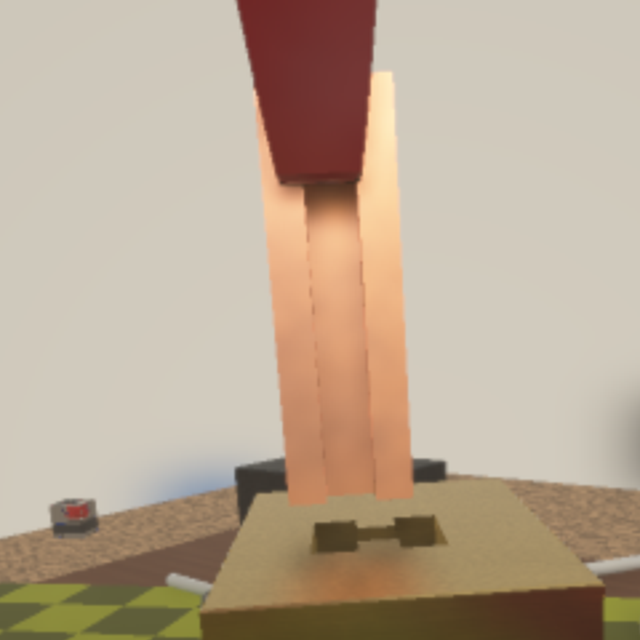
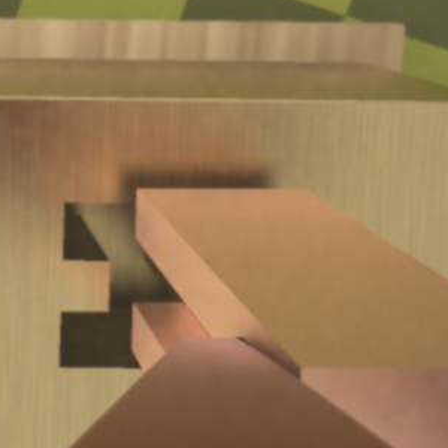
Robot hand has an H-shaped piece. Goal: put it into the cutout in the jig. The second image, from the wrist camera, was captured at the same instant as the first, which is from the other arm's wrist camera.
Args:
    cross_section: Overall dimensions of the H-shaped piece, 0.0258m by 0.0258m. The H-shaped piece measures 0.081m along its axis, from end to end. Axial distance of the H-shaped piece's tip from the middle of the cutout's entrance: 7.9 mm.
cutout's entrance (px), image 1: (377, 533)
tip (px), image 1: (350, 490)
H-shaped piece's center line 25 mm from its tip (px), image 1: (342, 376)
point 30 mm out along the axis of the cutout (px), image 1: (368, 391)
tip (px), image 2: (217, 270)
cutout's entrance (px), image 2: (146, 287)
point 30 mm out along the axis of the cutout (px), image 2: (188, 347)
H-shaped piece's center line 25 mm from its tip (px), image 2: (262, 318)
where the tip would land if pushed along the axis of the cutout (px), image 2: (205, 257)
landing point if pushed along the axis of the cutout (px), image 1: (352, 525)

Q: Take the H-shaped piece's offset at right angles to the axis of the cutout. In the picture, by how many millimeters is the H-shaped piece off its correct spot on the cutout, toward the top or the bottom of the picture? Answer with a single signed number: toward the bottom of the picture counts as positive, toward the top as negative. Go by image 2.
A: -5 mm

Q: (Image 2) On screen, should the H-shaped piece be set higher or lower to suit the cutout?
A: lower

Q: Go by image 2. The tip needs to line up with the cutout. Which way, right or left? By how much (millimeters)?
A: 9 mm left

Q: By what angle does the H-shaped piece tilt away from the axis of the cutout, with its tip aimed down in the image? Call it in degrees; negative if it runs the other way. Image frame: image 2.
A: 0

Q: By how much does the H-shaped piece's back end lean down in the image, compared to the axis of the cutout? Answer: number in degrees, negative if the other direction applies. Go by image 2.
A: 0

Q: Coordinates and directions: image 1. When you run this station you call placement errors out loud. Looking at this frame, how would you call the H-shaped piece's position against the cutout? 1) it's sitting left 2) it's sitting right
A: 1

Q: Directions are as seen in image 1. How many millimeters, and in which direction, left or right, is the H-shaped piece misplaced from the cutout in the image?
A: 5 mm, left
